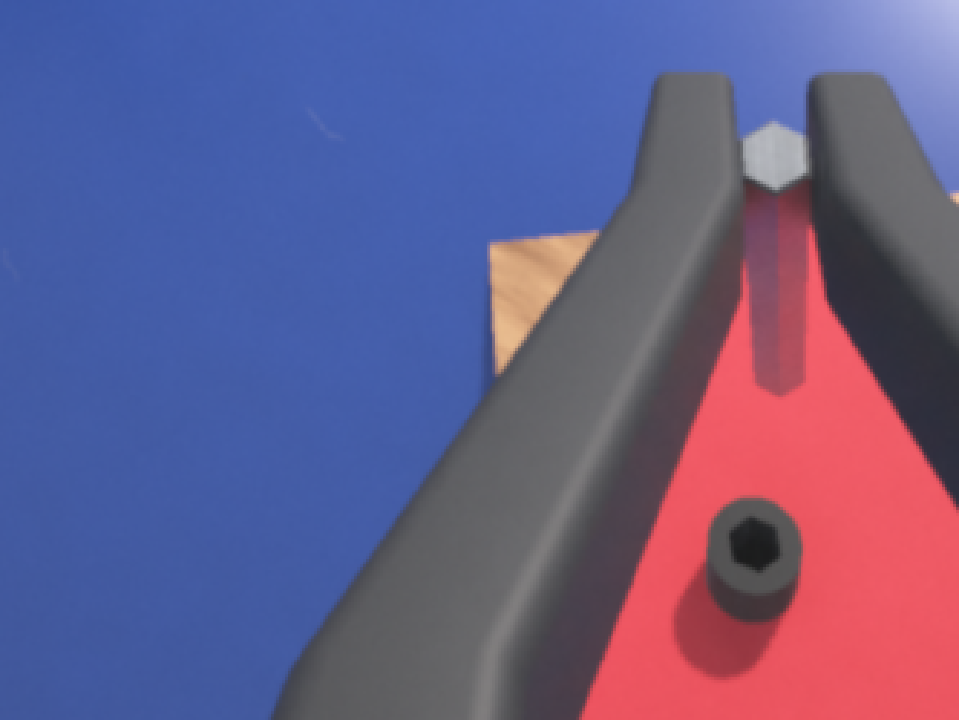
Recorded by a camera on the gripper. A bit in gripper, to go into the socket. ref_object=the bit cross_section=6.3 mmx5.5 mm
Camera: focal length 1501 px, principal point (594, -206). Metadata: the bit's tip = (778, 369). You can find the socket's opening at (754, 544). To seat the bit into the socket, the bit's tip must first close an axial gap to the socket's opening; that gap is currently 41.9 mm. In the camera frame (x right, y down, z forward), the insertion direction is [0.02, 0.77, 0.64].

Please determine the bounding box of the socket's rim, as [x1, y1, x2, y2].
[728, 517, 781, 571]

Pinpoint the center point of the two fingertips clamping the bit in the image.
(769, 134)

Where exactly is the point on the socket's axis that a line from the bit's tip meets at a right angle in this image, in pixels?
(772, 367)

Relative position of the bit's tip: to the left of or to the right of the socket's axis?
right

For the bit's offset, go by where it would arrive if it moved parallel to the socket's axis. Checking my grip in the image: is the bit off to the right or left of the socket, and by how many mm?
Right, 0.7 mm

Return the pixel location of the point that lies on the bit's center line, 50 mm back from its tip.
(774, 176)

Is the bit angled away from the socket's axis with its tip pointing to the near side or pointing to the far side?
far side

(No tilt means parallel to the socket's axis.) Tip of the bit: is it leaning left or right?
Right.

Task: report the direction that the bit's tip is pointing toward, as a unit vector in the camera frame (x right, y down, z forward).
[0.10, 0.61, 0.79]

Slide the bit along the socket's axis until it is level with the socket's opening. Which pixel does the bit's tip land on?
(760, 545)

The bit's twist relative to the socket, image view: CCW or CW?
CW

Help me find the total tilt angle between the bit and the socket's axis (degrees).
13°
